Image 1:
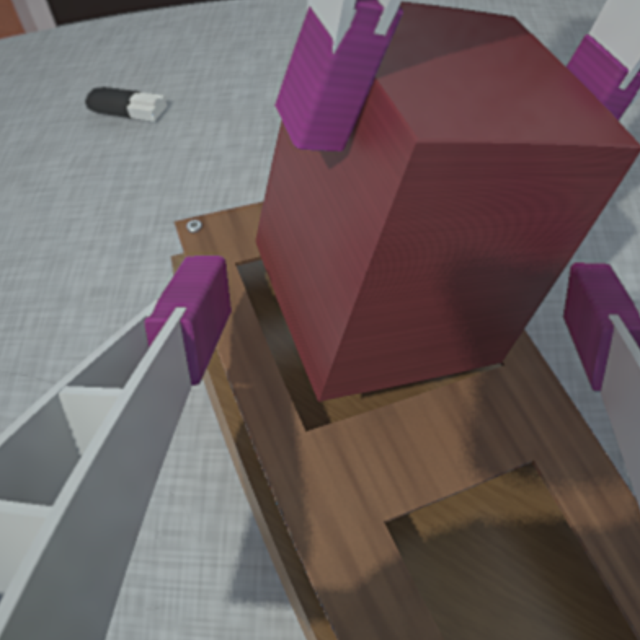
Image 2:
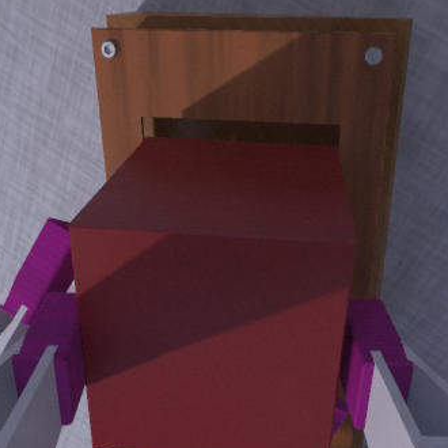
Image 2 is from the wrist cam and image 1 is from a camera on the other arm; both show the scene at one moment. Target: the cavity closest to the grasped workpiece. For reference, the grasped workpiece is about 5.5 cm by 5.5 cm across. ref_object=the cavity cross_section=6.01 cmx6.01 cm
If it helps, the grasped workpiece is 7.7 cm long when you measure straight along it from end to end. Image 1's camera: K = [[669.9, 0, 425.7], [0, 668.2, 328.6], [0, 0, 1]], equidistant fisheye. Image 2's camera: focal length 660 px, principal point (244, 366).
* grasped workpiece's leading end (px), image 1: (376, 302)
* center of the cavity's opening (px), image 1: (365, 312)
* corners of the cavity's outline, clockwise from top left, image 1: (234, 262), (412, 221), (505, 365), (305, 432)
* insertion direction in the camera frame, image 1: [-0.19, 0.60, 0.78]
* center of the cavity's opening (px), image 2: (238, 220)
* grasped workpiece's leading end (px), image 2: (238, 232)
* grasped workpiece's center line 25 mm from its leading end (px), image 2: (231, 263)
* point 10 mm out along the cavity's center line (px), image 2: (230, 230)
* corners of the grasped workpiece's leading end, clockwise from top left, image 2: (147, 136), (337, 146), (319, 317), (154, 306)
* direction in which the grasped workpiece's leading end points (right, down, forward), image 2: [0.07, -0.52, 0.85]
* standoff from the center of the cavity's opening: 6.0 mm
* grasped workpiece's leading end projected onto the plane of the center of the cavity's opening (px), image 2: (243, 226)
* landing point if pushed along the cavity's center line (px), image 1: (373, 315)
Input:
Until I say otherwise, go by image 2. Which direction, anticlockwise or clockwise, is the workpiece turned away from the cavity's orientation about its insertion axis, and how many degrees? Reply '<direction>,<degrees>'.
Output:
clockwise,2
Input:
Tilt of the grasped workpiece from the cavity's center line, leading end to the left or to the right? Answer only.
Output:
left
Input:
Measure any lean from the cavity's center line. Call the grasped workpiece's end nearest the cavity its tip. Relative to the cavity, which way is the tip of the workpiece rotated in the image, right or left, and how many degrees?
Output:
Left, 8 degrees
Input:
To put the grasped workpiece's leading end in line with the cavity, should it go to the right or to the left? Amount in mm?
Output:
1.6 mm left
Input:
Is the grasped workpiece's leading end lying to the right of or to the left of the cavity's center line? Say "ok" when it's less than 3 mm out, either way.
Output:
ok
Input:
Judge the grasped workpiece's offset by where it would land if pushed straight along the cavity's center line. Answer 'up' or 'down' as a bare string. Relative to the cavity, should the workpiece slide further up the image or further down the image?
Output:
up
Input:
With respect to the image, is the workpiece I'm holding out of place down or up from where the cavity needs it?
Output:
down
